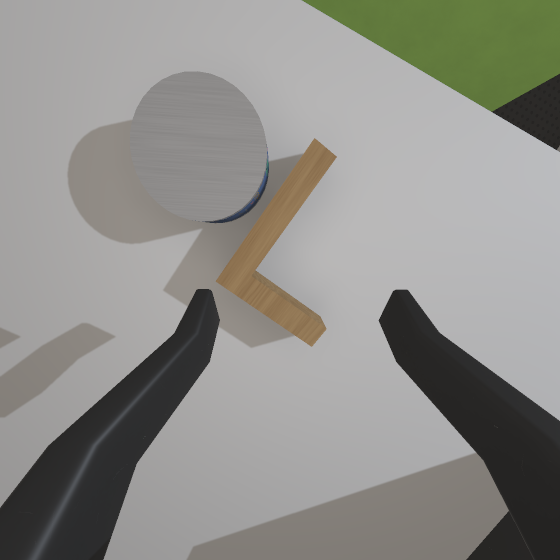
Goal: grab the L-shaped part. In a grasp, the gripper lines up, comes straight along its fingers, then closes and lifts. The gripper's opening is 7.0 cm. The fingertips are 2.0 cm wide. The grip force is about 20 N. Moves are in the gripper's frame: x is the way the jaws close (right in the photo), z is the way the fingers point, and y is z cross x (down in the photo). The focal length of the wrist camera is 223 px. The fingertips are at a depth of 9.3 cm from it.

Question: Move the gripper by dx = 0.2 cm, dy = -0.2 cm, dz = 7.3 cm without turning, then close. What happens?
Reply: The fingers miss it, and close on air.

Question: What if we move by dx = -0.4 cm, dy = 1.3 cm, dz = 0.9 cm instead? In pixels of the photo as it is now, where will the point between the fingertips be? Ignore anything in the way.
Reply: (289, 309)

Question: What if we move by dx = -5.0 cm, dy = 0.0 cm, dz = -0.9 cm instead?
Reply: (172, 324)
